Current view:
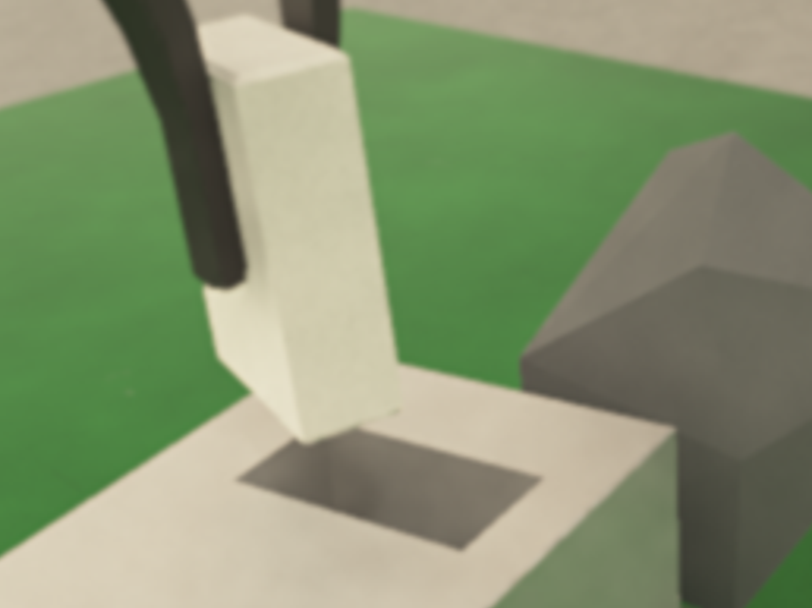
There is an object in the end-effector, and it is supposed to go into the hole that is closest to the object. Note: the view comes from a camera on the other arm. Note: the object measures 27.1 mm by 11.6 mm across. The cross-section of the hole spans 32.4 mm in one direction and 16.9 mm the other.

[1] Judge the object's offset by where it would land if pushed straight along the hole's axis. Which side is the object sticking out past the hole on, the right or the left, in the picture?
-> left
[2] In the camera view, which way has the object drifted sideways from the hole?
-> To the left
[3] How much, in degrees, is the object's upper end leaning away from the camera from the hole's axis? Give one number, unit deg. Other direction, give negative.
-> +2
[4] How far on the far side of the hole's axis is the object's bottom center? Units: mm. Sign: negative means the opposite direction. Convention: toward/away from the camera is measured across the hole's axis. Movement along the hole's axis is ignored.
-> +1.0
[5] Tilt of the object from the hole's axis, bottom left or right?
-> Right
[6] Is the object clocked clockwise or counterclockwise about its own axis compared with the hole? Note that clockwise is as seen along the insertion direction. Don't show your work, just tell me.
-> Clockwise
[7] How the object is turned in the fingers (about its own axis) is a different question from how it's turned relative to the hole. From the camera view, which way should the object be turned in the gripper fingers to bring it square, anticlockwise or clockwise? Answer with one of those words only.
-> anticlockwise
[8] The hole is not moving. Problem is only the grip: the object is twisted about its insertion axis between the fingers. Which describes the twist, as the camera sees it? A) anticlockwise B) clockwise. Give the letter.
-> B
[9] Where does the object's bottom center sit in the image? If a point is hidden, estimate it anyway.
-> x=307, y=387
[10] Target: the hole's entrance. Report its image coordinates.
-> x=385, y=479
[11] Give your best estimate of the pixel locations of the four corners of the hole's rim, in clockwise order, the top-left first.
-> x=232, y=480, x=321, y=417, x=545, y=477, x=462, y=552
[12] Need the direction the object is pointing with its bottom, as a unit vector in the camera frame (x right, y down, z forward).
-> [0.15, 0.89, 0.43]
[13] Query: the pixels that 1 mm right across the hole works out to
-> 8.7
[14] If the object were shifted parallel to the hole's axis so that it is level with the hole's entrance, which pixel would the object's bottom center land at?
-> x=320, y=483
